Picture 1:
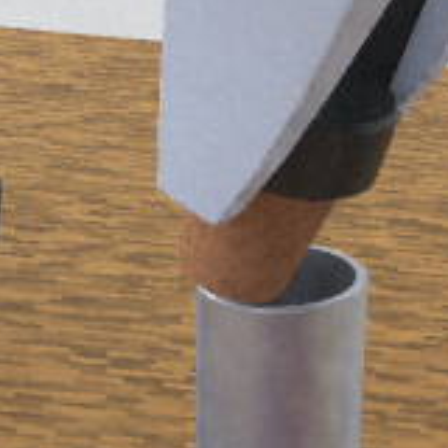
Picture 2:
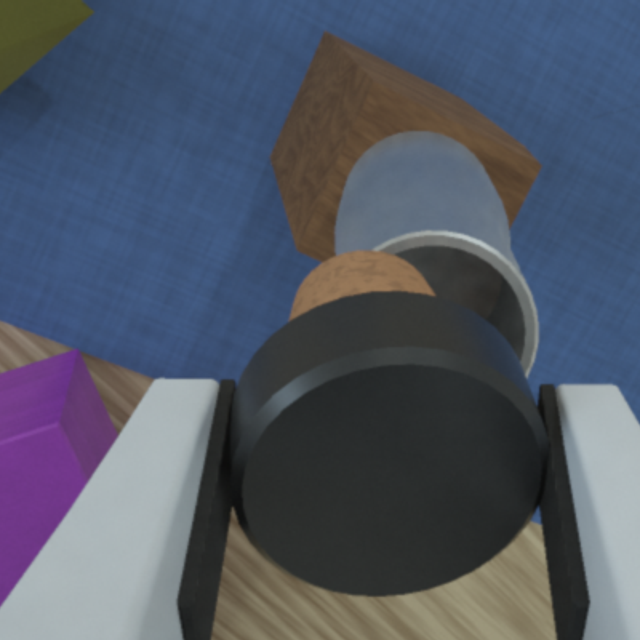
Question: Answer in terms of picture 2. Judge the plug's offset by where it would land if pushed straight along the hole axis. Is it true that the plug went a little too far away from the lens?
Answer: No

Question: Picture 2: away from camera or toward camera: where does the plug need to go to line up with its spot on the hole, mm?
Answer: away from camera, 3.4 mm

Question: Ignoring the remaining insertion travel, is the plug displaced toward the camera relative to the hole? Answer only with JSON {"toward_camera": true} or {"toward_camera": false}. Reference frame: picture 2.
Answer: {"toward_camera": true}

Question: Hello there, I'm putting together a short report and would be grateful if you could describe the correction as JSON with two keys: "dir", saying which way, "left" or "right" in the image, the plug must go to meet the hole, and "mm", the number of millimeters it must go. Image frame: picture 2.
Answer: {"dir": "right", "mm": 7.5}

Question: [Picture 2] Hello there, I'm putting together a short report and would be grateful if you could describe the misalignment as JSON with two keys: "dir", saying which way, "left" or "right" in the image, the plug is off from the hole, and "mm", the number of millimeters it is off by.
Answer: {"dir": "left", "mm": 7.5}

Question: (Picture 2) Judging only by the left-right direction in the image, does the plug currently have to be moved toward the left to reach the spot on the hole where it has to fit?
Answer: No

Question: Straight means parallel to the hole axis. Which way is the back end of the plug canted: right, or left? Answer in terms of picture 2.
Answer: It's canted right.

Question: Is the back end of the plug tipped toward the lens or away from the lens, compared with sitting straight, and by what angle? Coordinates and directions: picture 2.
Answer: Away from the lens, 16°
